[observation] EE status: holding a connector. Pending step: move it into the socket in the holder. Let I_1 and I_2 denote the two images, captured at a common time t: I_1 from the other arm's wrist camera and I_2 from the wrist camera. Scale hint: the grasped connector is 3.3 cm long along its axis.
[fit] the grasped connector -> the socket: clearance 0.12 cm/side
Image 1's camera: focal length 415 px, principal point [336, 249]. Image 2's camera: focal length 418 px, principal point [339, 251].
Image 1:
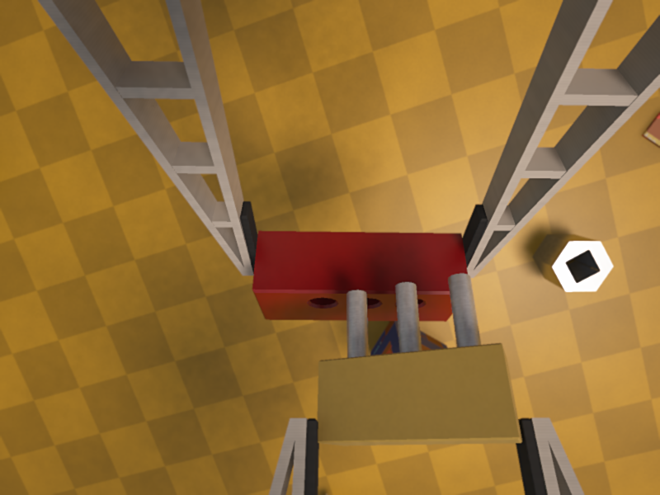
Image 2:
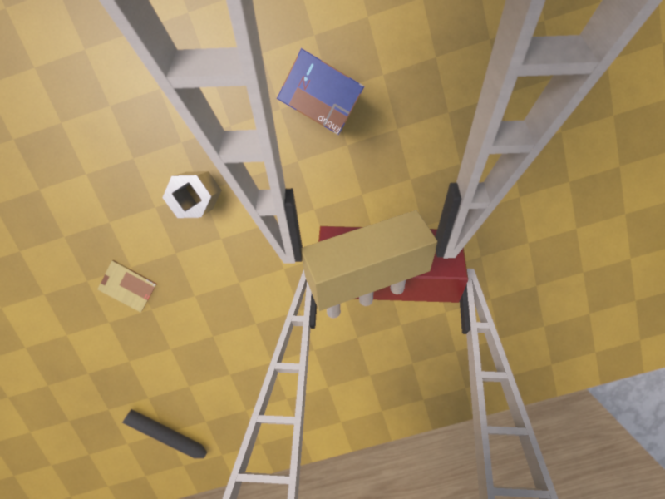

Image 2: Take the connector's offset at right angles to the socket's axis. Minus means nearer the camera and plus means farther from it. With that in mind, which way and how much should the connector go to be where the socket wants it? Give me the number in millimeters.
+20 mm
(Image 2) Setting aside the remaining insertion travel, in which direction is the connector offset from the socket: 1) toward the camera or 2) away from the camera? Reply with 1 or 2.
1
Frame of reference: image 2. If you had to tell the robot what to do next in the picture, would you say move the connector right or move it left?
I'd say move it right.
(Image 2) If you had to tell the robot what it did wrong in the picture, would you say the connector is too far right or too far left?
I'd say it's too far left.
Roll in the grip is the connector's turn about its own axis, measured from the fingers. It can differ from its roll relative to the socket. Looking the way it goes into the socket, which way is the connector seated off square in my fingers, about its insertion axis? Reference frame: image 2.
Counterclockwise
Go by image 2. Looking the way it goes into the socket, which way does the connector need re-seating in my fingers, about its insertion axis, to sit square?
Clockwise
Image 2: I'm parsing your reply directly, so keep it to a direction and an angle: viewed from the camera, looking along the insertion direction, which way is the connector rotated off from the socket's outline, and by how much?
counterclockwise 25°
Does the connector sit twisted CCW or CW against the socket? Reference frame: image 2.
It sits twisted 25° CCW.
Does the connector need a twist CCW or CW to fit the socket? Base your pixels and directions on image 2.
It needs a 25° twist CW.
